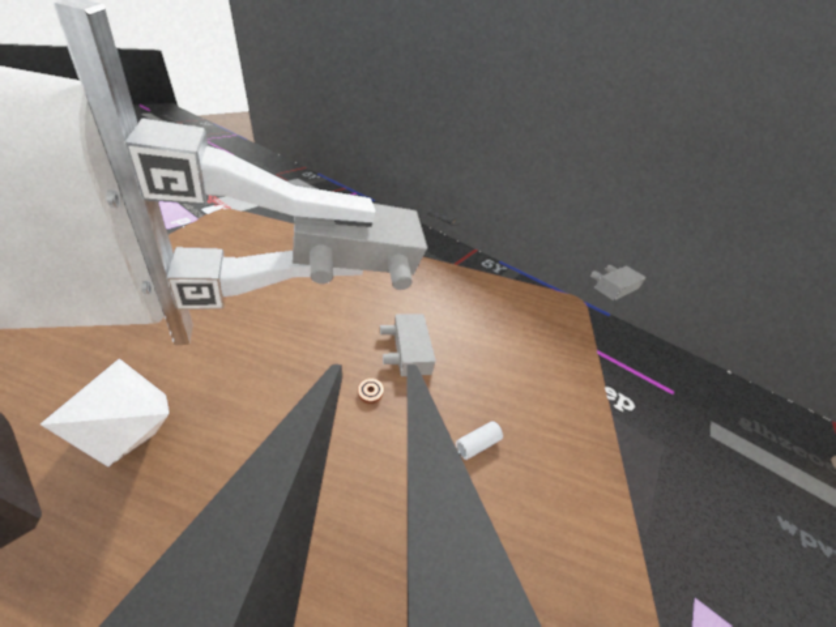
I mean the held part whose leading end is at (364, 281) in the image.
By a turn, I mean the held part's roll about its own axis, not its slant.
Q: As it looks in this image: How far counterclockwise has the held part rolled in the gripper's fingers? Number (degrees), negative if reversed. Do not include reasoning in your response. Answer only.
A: -1.9
